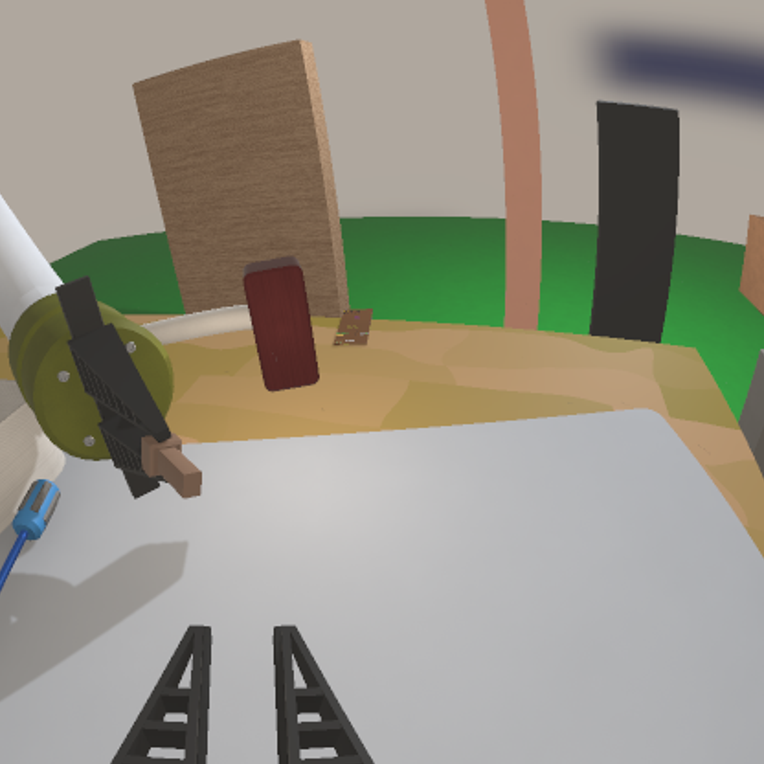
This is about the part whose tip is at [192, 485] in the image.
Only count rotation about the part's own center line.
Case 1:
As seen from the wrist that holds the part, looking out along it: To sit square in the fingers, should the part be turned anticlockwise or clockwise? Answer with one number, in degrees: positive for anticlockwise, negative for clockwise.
-18
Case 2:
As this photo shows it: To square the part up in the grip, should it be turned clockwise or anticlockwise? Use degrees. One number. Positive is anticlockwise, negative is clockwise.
+18
